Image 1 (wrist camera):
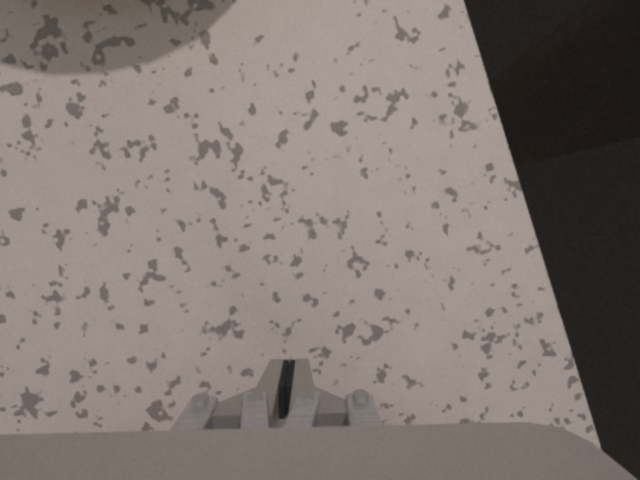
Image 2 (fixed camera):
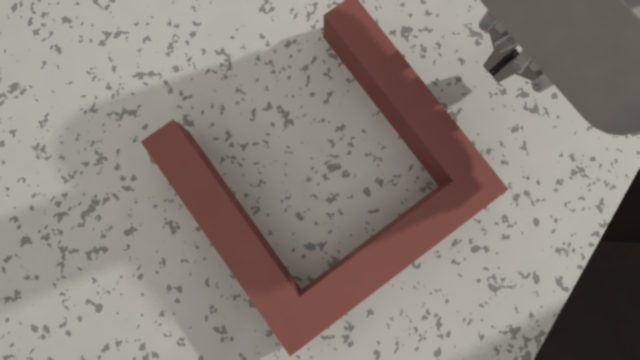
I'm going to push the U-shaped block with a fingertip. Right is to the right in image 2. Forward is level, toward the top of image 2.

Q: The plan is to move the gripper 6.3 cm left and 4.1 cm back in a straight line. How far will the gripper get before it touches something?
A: About 4.3 cm
